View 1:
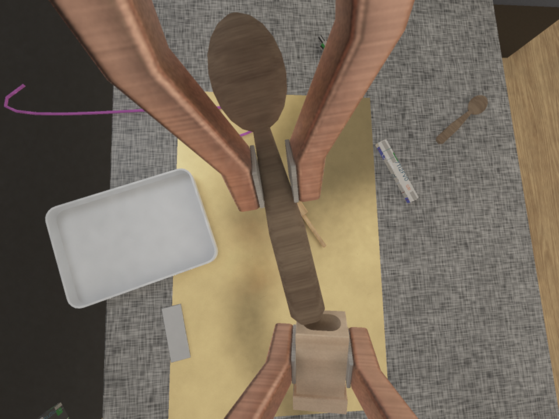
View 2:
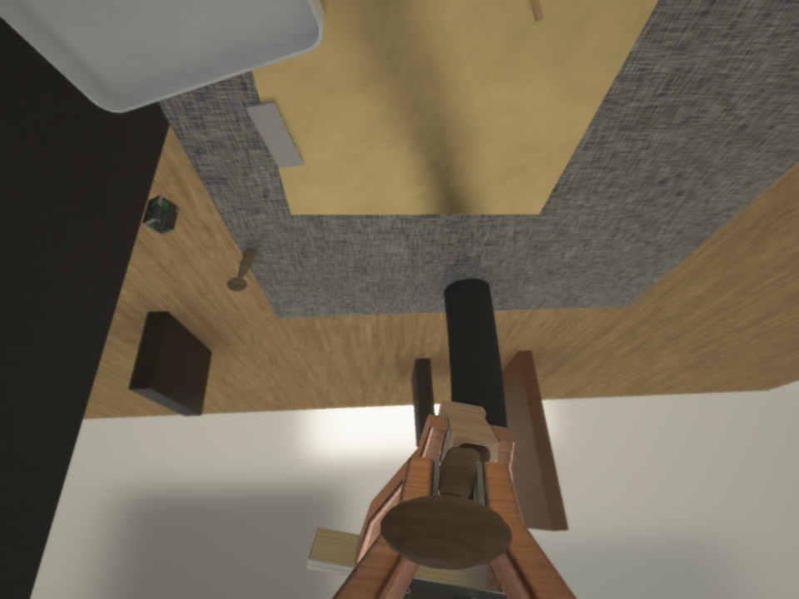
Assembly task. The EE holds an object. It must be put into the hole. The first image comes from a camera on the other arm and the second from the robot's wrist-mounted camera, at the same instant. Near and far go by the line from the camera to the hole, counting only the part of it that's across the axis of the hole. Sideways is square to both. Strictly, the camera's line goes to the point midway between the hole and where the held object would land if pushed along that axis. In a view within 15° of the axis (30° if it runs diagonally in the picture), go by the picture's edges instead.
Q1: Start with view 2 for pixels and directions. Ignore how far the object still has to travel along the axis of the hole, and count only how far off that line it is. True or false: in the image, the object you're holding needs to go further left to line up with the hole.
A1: False

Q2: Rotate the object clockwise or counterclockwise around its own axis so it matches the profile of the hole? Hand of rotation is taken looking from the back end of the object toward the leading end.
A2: Clockwise

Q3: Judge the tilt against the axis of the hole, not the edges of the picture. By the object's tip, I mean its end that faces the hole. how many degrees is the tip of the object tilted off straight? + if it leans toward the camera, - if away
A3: -19°

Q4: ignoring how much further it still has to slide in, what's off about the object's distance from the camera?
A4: it's too close

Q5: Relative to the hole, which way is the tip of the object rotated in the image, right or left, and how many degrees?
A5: Right, 4 degrees

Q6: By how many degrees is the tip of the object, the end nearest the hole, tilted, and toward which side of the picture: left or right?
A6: 4° to the right
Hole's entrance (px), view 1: [321, 321]
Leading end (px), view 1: [309, 320]
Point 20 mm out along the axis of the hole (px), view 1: [322, 282]
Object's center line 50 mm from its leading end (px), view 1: [280, 203]
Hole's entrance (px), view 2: [473, 454]
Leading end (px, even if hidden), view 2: [463, 455]
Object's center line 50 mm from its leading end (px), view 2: [457, 478]
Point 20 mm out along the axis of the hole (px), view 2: [482, 476]
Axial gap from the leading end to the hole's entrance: 1 mm
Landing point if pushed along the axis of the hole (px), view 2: [462, 454]
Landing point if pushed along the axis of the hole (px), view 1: [309, 322]

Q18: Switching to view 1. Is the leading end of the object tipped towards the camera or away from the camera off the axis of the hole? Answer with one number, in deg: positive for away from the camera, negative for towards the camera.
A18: -14

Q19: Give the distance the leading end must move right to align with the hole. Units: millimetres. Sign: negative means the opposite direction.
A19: 5

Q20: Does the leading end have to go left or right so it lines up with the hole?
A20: Right

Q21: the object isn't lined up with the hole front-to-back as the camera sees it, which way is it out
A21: forward, toward the camera

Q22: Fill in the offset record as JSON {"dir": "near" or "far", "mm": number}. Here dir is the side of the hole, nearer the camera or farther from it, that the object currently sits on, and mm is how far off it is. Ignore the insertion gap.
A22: {"dir": "near", "mm": 1}
